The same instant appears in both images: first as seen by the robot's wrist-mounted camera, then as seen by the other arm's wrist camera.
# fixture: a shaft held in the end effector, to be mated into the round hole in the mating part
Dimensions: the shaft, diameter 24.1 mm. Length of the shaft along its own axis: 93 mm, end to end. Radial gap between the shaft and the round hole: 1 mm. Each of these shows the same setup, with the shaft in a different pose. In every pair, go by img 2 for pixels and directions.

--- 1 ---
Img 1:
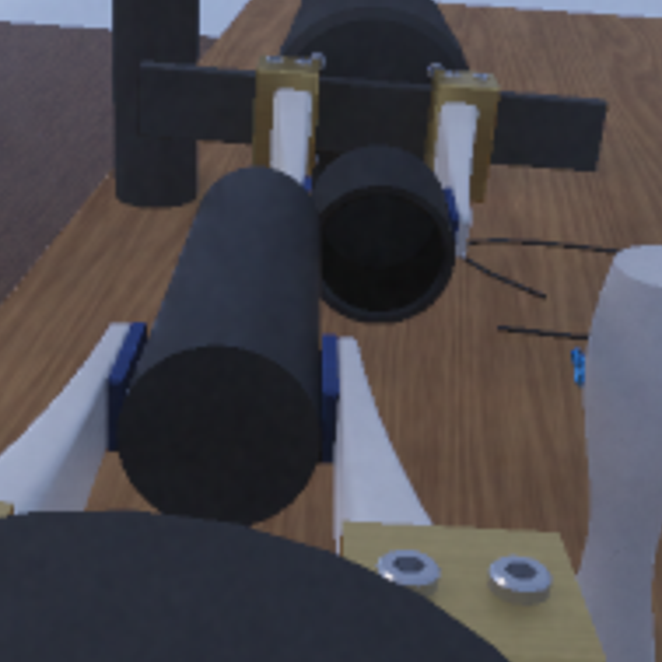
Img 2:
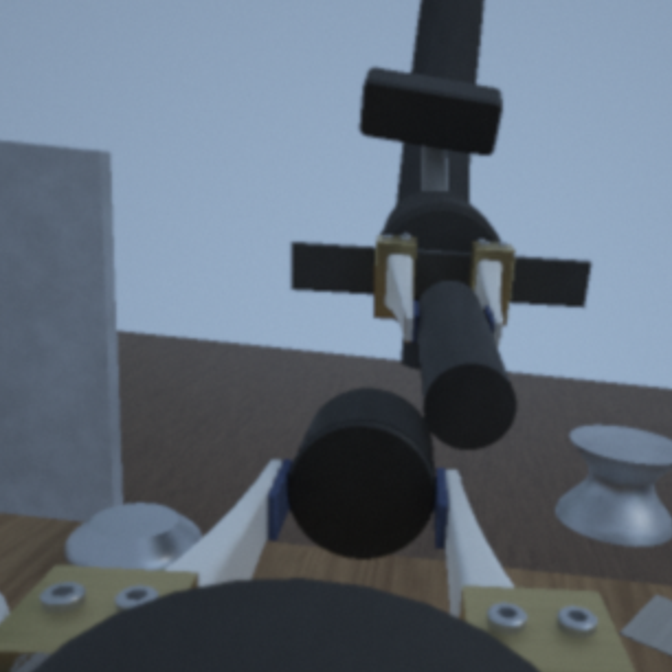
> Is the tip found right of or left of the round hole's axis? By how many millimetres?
25.4 mm right
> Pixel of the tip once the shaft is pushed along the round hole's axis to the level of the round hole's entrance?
(473,420)
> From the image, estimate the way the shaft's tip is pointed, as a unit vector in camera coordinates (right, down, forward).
[0.03, 0.40, -0.91]

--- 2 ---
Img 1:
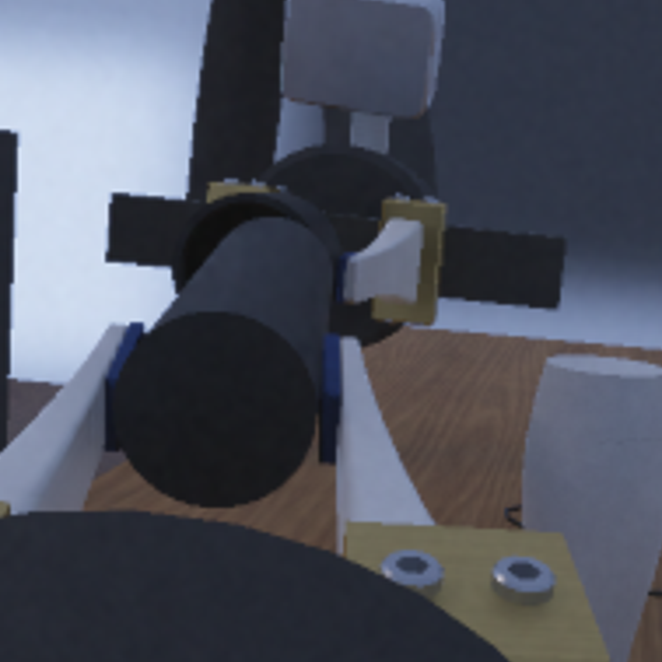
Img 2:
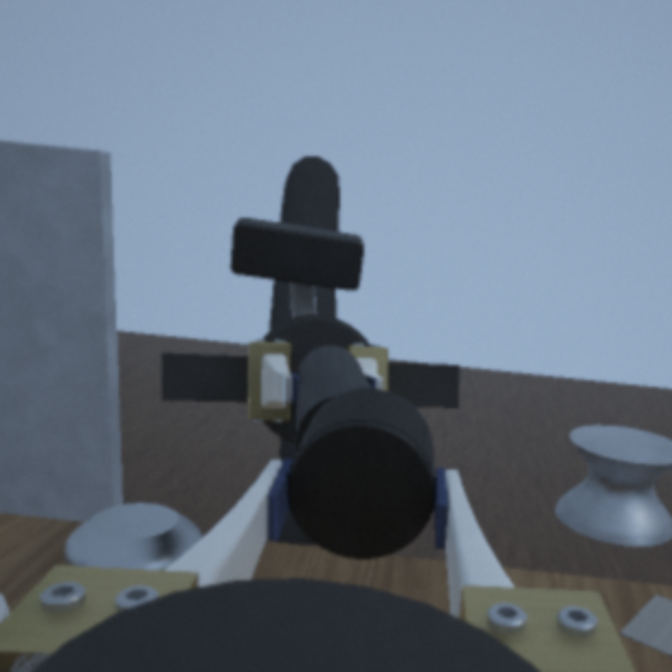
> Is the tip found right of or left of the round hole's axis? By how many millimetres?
6.3 mm left
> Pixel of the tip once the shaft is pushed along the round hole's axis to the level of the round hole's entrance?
(342,449)
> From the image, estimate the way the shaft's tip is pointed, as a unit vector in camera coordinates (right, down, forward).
[0.17, 0.24, -0.96]

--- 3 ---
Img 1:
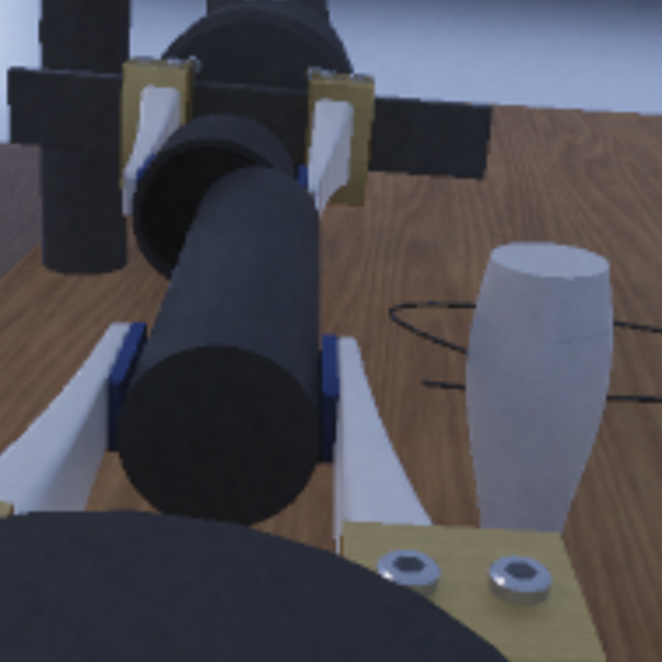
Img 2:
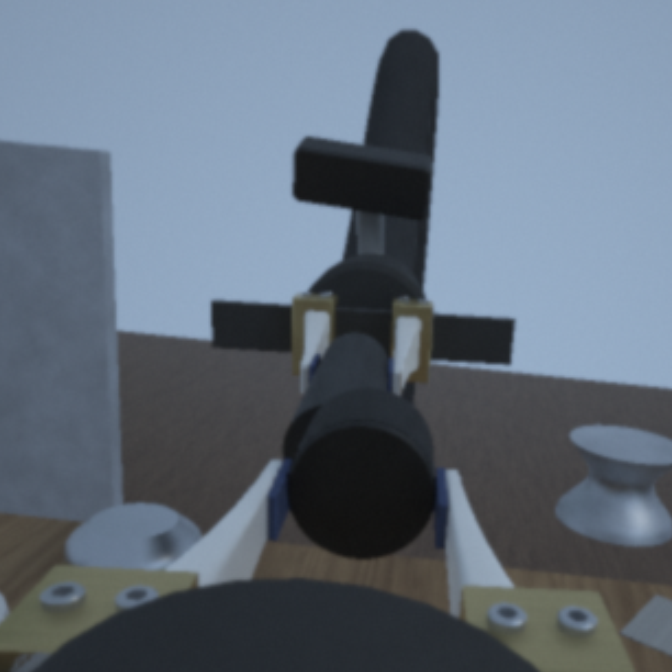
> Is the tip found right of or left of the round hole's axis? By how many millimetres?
8.7 mm left
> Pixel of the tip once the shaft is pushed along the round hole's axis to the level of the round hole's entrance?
(331,452)
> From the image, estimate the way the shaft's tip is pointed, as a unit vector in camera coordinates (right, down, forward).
[0.04, 0.31, -0.95]

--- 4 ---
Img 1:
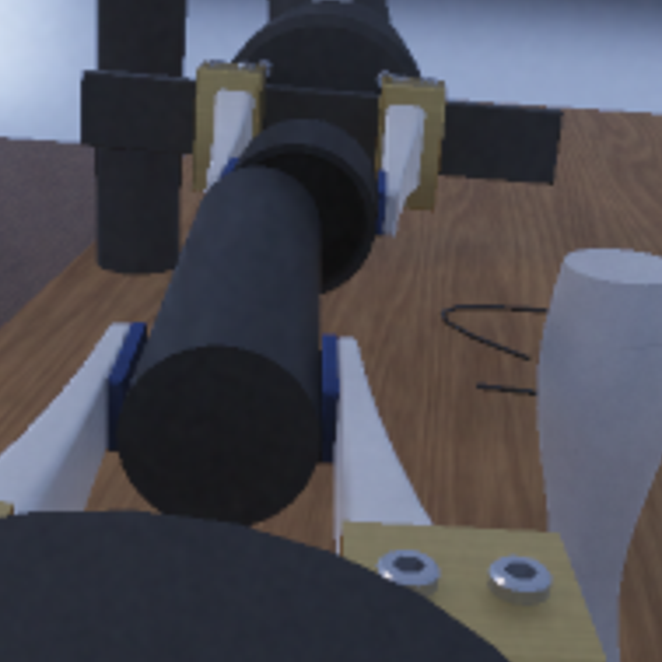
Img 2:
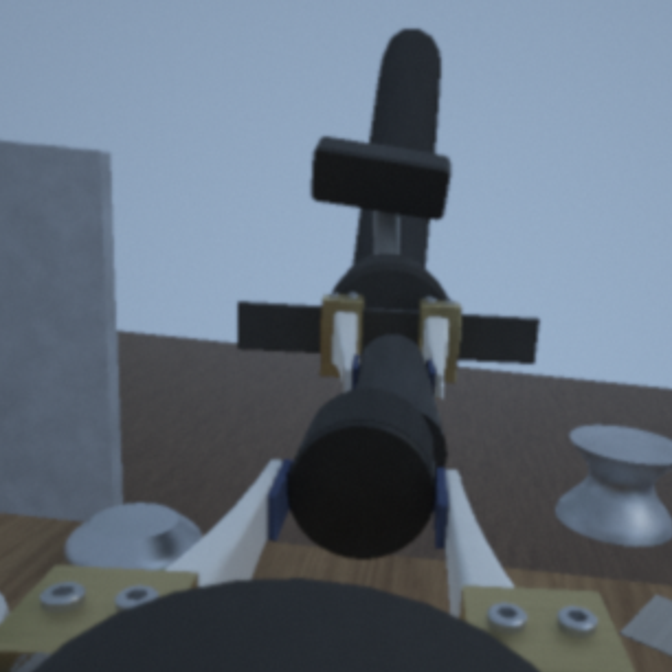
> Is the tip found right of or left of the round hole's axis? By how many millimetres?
7.3 mm right
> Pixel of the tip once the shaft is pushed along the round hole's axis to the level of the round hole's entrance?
(398,456)
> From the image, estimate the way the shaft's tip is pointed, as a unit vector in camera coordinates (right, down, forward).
[0.07, 0.31, -0.95]

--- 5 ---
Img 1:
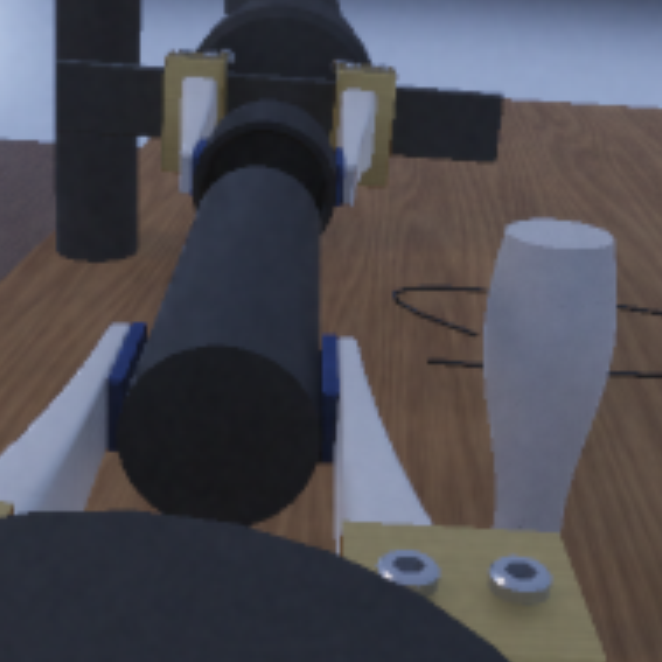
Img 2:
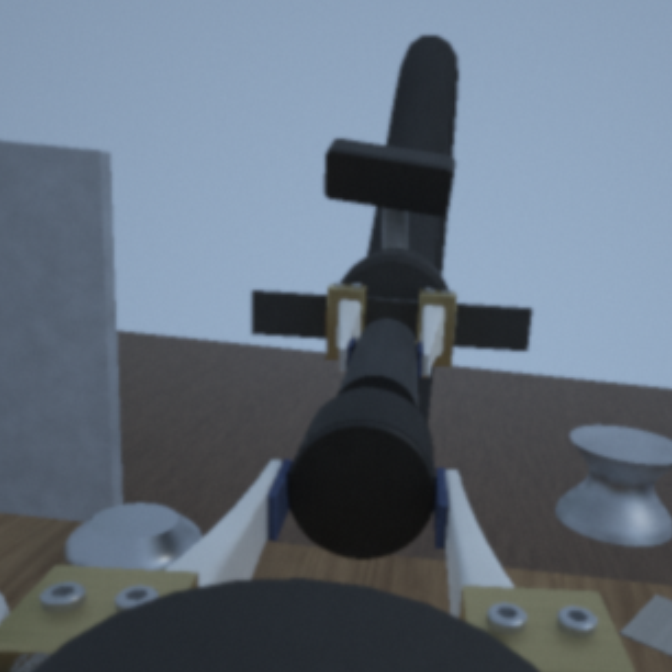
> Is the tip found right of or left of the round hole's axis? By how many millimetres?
0.0 mm
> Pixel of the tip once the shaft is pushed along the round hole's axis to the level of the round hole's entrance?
(369,449)
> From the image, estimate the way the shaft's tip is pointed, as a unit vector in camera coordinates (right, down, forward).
[0.02, 0.31, -0.95]

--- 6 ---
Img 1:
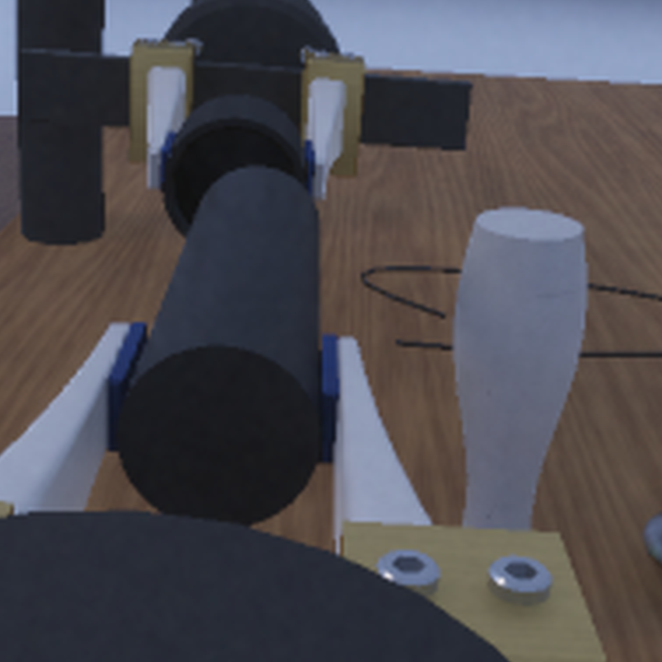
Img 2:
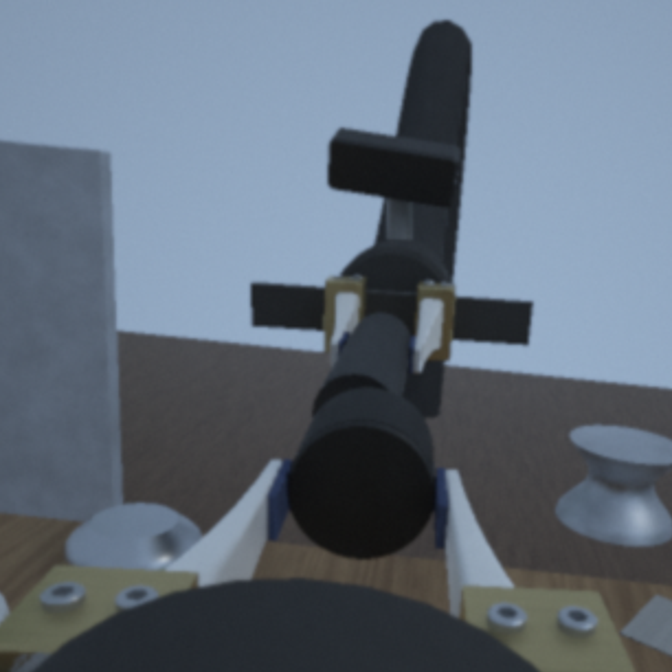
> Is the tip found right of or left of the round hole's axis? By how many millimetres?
5.4 mm left
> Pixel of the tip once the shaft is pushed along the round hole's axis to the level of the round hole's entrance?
(346,447)
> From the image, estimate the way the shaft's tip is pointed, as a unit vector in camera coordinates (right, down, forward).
[-0.01, 0.33, -0.95]
